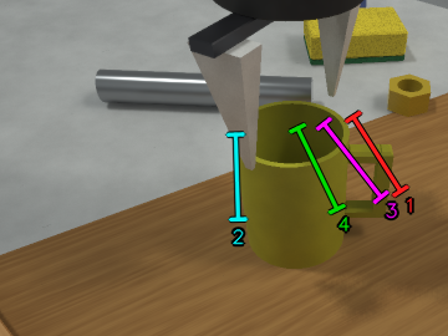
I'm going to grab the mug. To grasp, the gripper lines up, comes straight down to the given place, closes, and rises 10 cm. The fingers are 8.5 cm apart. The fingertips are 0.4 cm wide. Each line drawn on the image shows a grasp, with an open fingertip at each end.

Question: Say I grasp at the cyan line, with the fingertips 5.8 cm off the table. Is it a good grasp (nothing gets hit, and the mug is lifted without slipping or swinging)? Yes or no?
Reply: No
